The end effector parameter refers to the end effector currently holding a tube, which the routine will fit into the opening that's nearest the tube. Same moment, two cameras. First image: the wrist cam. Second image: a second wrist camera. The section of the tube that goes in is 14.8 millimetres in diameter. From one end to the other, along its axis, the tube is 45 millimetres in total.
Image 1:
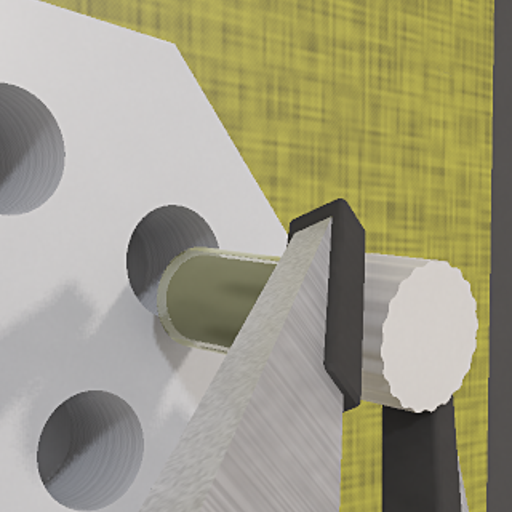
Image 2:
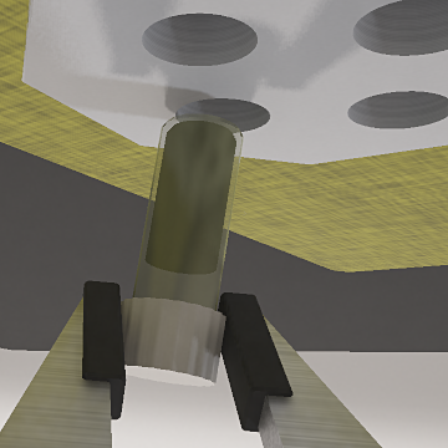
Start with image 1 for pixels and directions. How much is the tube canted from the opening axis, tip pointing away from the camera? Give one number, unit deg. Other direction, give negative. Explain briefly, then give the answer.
Tip at [193, 296]
30 mm back along its center line: [340, 321]
If it were straight, that would be at [336, 300]
The difference has a component of 5.6 px away from the camera
At about 5.53 px/mm, that's 5.6 / 5.53 = 1.0 mm
Its back end leans asin(1.0 / 30) = 2° that way, so its tip points towards the camera
So: -2

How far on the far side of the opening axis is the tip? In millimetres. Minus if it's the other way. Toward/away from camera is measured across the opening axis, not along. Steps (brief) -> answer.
Image 1: tip at [193, 296], opening at [175, 262]
Image 2: tip at [202, 129], opening at [222, 116]
Let g be the gap along the axis, d the offset away from image 1's camera, and s the offset downward in image 1
s ≈ 5.0 mm
In image 1 it looks 2.6 mm out along the axis: 0.59 g + 0.81 d - 0.02 s = 2.6
In image 2 it looks 2.3 mm out along the axis: 0.93 g + 0.21 d - 0.29 s = 2.3
Solving: g = 3.9 mm, d = 0.5 mm
So: 0.5

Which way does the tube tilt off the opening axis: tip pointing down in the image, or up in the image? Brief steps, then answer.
Tip at [193, 296]
30 mm back along its center line: [340, 321]
If it were straight, that would be at [336, 300]
The difference has a component of 21.1 px down in the image
At about 7.74 px/mm, that's 21.1 / 7.74 = 2.7 mm
Its back end leans asin(2.7 / 30) = 5° that way, so its tip points up in the image
So: Up

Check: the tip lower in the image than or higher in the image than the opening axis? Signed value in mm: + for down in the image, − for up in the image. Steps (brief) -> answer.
Tip at [193, 296], opening at [175, 262]
Gap along the axis ≈ 3.9 mm
Pushed straight in, it lands at [177, 296]
Its miss has a component of 33.5 px down in the image
Scale that way ≈ 6.69 px/mm
Offset = 33.5 / 6.69 = 5.0 mm
So: 5.0
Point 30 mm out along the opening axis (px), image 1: [312, 261]
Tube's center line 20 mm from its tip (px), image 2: [185, 236]
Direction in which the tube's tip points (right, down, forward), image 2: [0.17, -0.98, 0.11]
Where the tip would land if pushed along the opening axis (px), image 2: [204, 108]

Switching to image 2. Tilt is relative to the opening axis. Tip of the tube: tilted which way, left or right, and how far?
5° to the right

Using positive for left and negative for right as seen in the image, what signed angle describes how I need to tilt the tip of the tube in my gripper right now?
5°
